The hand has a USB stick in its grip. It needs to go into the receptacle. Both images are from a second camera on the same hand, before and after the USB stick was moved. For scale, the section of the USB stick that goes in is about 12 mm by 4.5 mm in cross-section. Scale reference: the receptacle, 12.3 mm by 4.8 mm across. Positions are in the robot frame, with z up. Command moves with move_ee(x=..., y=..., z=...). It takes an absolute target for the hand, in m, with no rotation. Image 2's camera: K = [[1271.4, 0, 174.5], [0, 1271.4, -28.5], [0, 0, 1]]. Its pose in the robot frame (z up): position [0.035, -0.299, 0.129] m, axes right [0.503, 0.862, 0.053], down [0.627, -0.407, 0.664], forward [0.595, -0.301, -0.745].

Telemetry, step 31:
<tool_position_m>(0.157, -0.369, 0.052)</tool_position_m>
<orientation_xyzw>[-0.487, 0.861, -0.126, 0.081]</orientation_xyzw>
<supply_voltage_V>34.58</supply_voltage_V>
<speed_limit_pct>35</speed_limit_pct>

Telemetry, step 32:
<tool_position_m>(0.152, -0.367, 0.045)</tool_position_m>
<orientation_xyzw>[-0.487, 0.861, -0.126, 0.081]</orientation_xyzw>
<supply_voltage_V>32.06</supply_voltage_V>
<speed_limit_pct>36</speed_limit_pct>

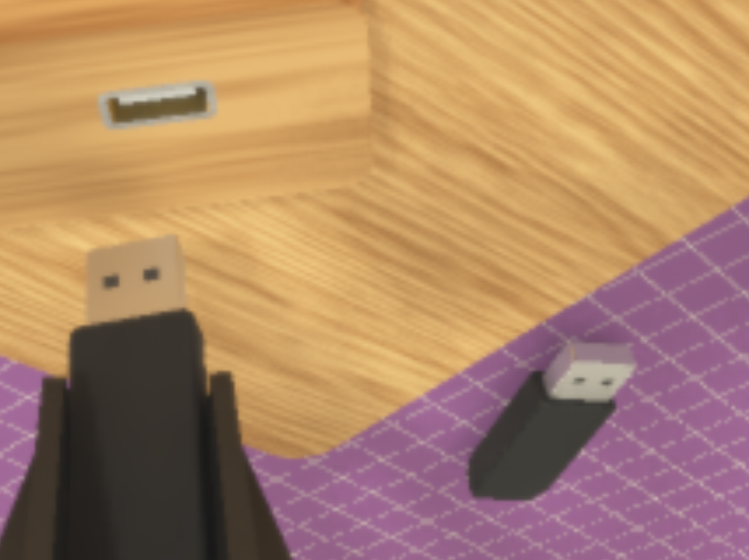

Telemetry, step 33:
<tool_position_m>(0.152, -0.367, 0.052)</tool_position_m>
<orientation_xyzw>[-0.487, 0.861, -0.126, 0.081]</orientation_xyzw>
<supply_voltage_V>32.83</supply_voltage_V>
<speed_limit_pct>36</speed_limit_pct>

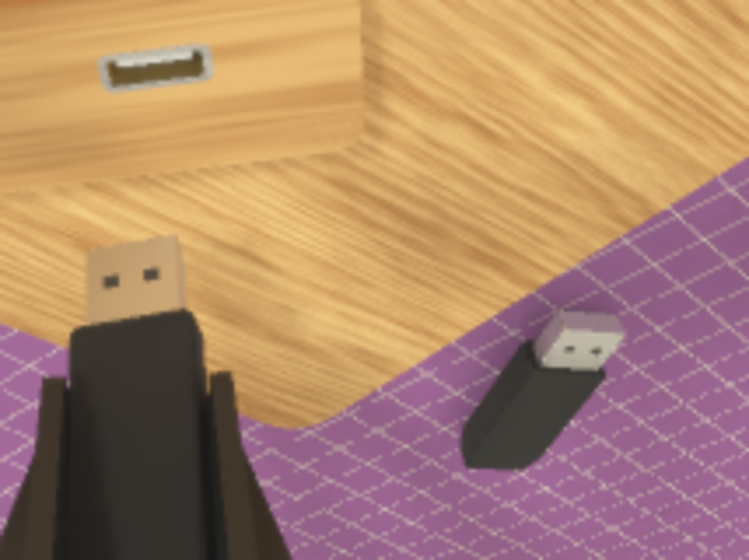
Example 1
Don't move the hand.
move_ee(x=0.152, y=-0.367, z=0.052)
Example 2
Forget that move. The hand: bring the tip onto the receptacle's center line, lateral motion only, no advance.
move_ee(x=0.138, y=-0.355, z=0.052)
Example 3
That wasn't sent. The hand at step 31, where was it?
(0.157, -0.369, 0.052)
